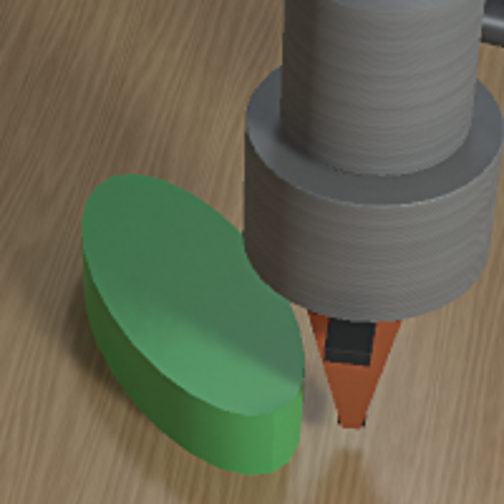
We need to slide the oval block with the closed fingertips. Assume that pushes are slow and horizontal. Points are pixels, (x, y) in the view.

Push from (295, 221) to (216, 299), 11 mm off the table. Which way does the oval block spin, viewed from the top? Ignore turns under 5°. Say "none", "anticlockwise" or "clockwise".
none
